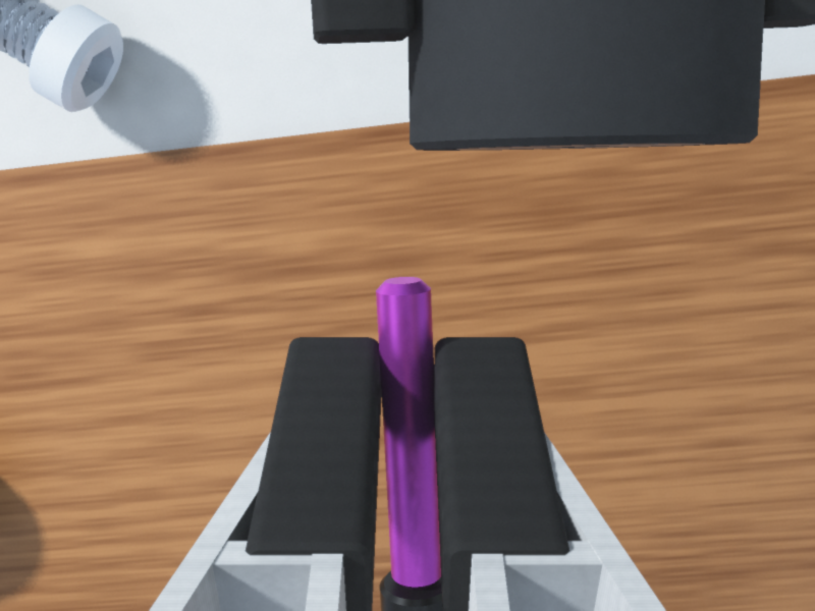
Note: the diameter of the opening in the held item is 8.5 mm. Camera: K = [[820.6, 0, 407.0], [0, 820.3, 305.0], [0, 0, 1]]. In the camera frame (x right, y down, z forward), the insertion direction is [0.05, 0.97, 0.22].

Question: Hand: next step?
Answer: Tilt the held item's back end 3.0 deg toward the camera, pivoting on its leading end. Shift the held item 21.6 mm left and 9.5 mm toward the camera. Then guide it straight on.
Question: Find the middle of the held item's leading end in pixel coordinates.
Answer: (576, 146)
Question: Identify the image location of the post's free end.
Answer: (402, 280)
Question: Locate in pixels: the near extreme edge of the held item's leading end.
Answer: (597, 144)
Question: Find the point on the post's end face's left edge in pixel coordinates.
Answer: (384, 280)
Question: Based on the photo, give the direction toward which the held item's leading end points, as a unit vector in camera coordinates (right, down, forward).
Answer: [0.02, 0.98, 0.17]
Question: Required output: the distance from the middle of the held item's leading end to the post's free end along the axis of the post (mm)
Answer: 14.6
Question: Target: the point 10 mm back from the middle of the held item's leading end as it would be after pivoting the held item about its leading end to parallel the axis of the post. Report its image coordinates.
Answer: (576, 64)
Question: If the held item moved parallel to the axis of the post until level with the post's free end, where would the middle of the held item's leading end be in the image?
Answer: (576, 261)
